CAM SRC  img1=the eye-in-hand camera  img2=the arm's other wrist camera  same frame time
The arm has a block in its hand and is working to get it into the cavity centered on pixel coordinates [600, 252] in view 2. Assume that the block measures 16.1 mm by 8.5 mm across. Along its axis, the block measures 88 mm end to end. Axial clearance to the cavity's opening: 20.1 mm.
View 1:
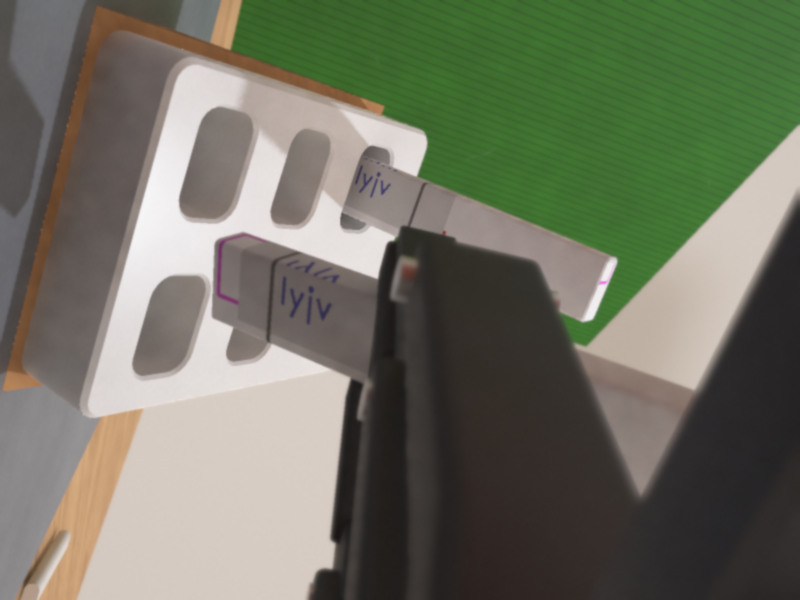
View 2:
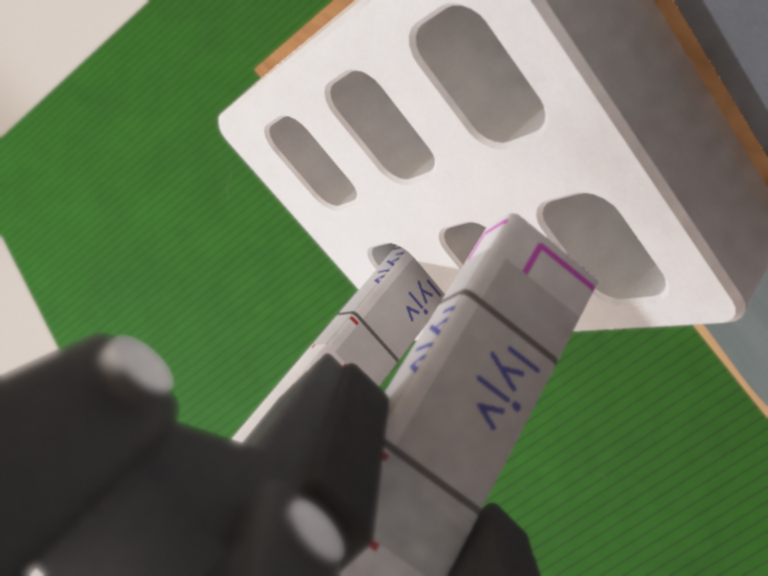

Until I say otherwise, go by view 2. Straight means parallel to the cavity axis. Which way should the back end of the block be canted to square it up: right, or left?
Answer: It should be canted left.
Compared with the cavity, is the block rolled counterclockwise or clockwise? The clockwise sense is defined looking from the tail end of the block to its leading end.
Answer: Counterclockwise
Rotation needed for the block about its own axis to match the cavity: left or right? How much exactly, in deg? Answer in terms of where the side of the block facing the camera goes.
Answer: Right, 13.4°
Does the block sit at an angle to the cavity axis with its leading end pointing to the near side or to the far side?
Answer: Near side
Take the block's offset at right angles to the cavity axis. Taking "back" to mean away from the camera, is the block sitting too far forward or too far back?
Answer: too far forward
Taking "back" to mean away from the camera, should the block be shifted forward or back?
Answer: back
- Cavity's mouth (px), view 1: (219, 166)
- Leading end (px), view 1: (227, 274)
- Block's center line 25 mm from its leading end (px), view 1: (333, 316)
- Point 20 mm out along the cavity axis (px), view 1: (291, 199)
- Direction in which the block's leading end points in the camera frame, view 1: [-0.84, -0.30, 0.46]
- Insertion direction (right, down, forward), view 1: [-0.81, -0.40, 0.44]
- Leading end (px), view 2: (542, 253)
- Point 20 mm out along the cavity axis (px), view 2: (545, 335)
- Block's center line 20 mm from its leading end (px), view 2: (477, 367)
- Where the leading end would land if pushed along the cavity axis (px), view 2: (605, 165)
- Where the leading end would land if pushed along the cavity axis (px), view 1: (155, 235)
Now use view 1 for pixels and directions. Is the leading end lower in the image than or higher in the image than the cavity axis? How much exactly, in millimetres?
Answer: Lower, 18.5 mm
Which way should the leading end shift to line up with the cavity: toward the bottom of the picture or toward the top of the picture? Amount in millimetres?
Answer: Up, 18.5 mm
